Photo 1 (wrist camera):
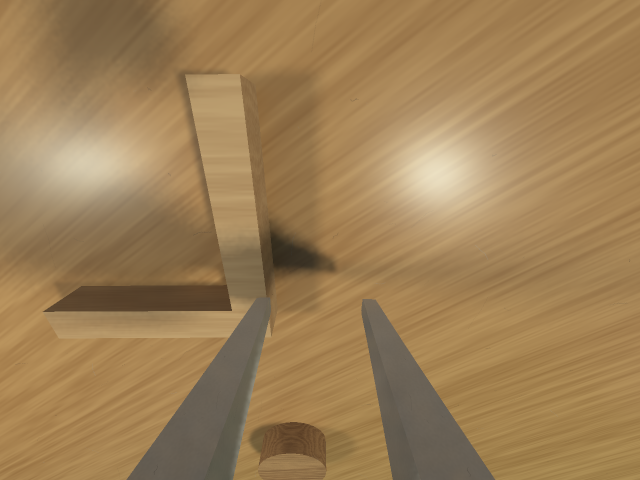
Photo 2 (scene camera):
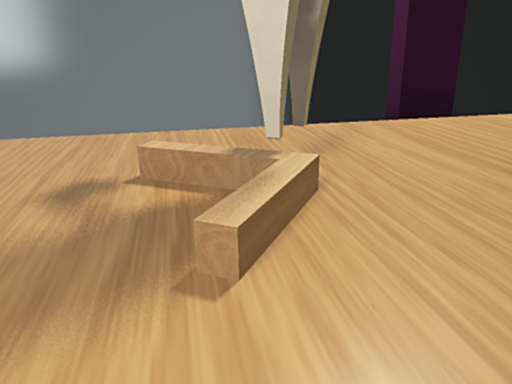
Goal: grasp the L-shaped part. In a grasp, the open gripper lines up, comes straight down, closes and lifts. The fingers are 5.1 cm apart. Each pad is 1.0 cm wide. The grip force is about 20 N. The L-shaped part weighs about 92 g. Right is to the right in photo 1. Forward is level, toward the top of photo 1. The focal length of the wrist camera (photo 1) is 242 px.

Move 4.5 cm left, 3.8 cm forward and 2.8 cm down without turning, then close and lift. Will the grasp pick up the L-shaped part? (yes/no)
yes

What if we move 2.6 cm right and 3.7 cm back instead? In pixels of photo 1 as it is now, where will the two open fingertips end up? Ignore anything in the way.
(317, 350) and (398, 352)
